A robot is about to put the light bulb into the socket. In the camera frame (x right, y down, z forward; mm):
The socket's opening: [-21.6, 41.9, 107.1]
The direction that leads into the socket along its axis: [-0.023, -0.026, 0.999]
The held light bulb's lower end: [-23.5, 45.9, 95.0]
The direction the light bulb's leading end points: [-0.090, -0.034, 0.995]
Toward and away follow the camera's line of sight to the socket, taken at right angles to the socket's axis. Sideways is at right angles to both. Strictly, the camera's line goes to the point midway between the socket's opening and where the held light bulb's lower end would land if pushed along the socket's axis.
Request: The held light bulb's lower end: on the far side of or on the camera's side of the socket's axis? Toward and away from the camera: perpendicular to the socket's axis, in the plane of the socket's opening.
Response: far side

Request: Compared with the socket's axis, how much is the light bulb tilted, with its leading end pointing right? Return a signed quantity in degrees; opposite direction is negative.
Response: -3.7

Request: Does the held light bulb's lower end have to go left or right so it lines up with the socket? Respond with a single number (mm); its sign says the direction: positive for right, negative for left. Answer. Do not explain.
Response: 0.5
